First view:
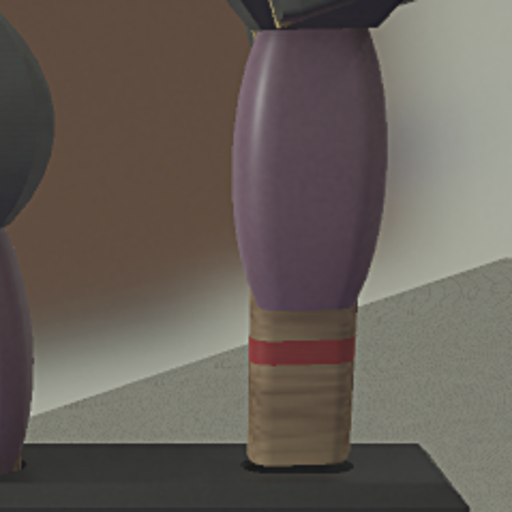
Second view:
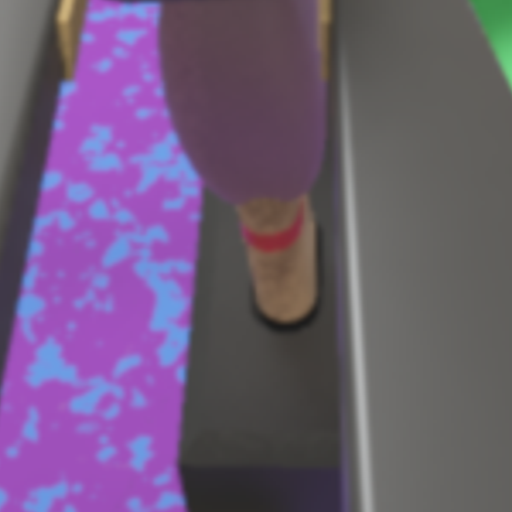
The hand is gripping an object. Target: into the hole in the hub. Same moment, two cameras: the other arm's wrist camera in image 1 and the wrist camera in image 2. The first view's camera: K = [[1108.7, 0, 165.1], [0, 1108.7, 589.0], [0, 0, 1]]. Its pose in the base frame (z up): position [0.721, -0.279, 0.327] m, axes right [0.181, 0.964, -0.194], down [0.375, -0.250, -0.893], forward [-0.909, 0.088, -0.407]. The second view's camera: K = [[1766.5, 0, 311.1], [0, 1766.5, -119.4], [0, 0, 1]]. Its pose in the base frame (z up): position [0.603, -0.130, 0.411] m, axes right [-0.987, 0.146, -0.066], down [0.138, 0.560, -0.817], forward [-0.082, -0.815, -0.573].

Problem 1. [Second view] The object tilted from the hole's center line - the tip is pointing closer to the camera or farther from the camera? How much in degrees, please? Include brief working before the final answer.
If it were straight, the object would be seen about 32° from end-on
It's seen about 33° from end-on
Its tail end leans 33 - 32 = 1° farther from the camera, so its tip points closer to the camera
Final answer: 1° closer
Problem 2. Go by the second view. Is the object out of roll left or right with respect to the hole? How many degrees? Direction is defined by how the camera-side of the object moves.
3° right
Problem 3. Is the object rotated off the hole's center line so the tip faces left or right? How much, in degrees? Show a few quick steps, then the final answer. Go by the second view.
Tip at [287, 267]
30 mm back along its center line: [248, 71]
If it were straight, that would be at [270, 75]
The difference has a component of 22.3 px left
At about 11.9 px/mm, that's 22.3 / 11.9 = 1.9 mm
Its tail end leans asin(1.9 / 30) = 4° that way, so its tip points right
Final answer: 4° right
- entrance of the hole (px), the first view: [297, 465]
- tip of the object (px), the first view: [298, 457]
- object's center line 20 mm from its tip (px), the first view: [303, 288]
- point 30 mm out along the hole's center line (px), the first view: [308, 202]
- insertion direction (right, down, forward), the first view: [0.00, 0.92, 0.38]
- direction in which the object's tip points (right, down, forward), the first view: [0.02, 0.90, 0.44]
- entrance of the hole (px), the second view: [288, 271]
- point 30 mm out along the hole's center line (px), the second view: [271, 81]
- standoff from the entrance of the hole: 1.0 mm
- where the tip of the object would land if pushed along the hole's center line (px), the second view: [287, 272]
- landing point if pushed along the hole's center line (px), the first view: [298, 465]
